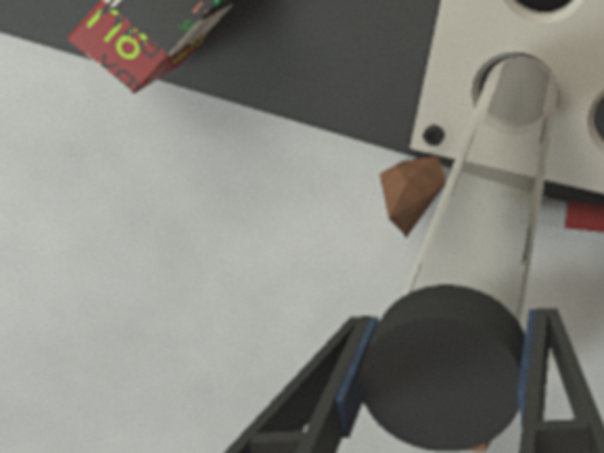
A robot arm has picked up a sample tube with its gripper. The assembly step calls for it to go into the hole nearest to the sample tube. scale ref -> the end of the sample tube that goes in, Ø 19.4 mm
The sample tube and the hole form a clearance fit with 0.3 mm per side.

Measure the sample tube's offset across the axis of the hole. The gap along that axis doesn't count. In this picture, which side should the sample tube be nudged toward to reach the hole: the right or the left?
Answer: It should be nudged toward the left.

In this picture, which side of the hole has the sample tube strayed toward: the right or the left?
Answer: It has strayed toward the right.

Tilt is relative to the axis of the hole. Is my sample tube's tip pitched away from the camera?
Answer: No.

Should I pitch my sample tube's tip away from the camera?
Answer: Yes.

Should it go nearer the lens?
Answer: No

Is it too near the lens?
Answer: Yes
